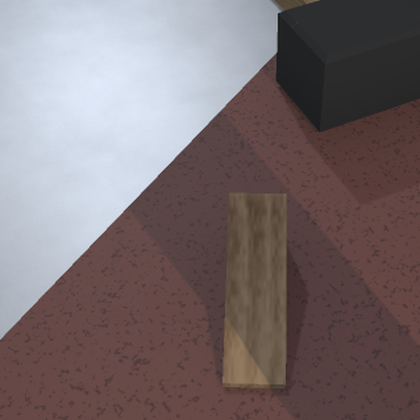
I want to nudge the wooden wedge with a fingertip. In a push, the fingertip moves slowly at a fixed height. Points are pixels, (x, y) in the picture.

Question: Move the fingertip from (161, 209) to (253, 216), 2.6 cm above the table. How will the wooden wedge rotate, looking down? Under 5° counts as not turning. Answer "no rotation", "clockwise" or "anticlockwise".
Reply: clockwise
